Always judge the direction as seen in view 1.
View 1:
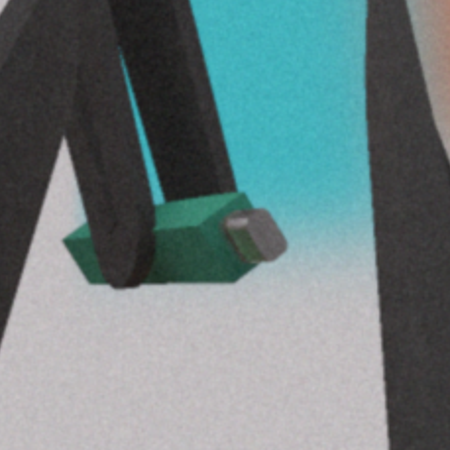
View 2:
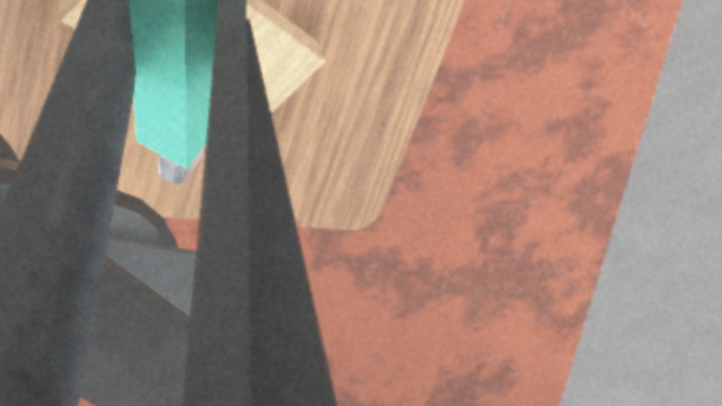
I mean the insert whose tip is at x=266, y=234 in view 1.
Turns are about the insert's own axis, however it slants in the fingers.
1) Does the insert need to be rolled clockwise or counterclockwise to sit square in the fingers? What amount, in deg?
Clockwise, 31 deg
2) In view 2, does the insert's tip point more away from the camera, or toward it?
Away
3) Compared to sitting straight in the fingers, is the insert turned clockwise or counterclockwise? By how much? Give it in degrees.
Counterclockwise, 31 deg
